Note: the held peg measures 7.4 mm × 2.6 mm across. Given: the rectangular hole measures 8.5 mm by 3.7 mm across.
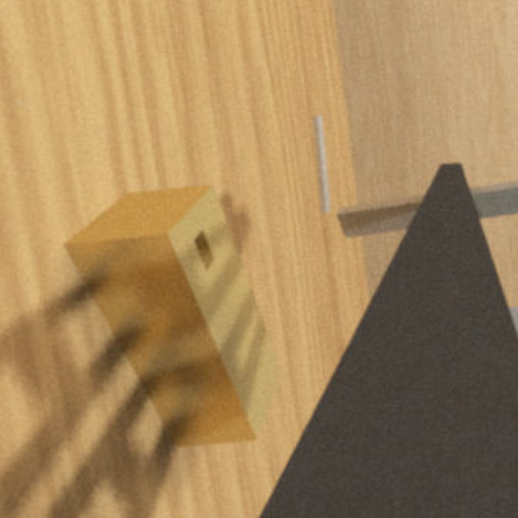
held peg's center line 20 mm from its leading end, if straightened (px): [421, 215]
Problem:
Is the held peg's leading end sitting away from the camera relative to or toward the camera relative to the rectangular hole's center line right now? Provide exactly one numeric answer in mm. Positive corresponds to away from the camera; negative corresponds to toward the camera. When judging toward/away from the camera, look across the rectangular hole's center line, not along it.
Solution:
10.8
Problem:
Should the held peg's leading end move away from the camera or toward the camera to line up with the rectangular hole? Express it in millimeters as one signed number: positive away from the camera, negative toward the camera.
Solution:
-10.8
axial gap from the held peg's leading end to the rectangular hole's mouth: 27.4 mm
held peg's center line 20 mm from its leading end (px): [419, 211]
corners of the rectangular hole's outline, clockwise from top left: [202, 229], [214, 259], [206, 270], [193, 240]
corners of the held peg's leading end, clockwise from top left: [338, 210], [346, 230], [344, 235], [335, 214]
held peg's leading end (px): [341, 223]
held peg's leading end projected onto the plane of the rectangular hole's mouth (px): [231, 233]
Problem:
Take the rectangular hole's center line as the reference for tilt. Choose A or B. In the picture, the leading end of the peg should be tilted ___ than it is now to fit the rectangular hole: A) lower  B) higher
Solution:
B
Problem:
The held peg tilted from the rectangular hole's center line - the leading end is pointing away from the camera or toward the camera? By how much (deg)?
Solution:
away, 8°
